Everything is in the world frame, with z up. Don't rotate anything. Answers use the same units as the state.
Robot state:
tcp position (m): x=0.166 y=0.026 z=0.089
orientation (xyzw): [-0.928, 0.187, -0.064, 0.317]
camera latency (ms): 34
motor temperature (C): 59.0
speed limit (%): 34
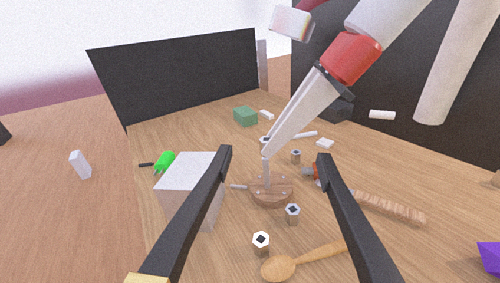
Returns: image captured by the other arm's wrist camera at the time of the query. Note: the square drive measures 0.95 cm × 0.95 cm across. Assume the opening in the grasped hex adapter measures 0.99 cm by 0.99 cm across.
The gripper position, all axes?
x=0.166 y=0.026 z=0.089
